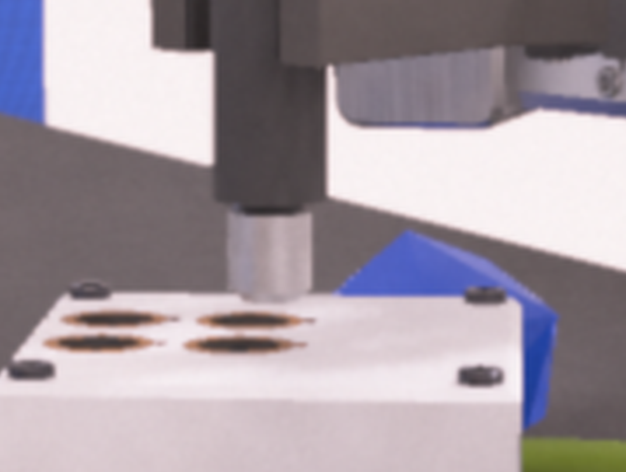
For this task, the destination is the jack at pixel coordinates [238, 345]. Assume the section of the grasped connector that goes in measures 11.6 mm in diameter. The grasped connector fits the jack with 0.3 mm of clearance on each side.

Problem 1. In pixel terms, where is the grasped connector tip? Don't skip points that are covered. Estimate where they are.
(269, 299)

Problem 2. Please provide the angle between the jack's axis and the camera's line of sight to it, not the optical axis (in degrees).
80°

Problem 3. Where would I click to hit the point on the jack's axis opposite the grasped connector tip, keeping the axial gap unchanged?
(238, 288)

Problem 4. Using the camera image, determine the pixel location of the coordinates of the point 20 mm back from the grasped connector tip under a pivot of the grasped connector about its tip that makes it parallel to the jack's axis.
(270, 154)

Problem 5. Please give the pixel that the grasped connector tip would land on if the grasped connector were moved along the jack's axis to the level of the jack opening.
(269, 356)

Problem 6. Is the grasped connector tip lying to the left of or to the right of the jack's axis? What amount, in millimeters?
Right, 4.3 mm

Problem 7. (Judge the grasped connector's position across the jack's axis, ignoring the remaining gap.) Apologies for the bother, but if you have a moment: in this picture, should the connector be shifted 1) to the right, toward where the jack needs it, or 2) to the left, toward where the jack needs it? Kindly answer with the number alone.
2

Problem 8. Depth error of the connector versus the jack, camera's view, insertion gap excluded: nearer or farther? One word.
nearer
